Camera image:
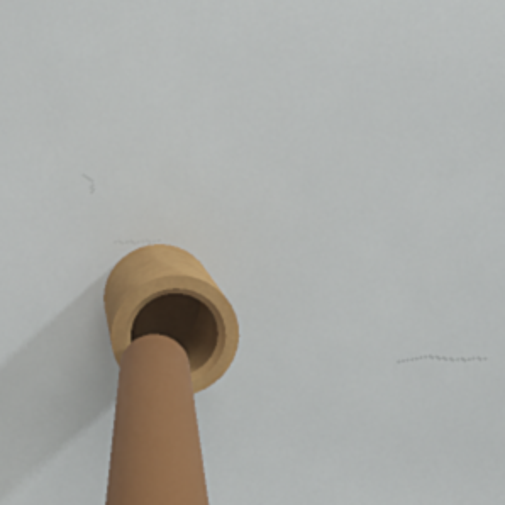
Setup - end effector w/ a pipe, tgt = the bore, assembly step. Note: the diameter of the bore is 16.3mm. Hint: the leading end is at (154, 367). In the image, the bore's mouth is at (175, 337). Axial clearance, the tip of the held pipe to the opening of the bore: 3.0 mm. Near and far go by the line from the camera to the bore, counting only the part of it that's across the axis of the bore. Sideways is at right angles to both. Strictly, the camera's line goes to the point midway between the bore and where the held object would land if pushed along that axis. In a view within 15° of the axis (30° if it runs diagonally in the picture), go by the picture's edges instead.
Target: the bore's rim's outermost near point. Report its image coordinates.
(160, 297)

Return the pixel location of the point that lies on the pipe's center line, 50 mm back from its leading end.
(156, 491)

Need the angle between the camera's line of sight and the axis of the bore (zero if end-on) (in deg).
19°

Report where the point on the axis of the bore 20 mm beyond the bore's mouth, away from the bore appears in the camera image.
(190, 373)

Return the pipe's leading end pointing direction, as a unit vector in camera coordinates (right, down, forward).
[0.13, -0.23, 0.96]

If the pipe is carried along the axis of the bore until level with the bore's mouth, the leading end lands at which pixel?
(152, 362)

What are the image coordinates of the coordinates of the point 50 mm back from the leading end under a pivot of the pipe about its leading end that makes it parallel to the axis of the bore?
(195, 497)

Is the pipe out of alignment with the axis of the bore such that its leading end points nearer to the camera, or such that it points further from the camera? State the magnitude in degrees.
Further, 3°

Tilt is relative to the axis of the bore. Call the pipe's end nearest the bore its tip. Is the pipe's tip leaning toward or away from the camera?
It's leaning away from the camera.

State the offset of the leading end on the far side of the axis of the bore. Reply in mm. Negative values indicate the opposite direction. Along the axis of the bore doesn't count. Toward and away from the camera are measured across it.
+3

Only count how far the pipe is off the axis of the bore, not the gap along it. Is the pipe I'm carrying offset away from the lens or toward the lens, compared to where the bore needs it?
It's offset away from the lens.

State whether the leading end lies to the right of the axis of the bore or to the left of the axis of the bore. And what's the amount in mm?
Left, 5 mm

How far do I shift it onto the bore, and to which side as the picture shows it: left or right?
5 mm to the right

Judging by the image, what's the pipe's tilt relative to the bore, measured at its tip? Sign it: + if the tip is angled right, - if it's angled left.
5°

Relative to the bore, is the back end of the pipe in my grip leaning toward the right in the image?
No

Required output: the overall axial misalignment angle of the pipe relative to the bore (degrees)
6°

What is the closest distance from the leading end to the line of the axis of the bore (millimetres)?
6 mm
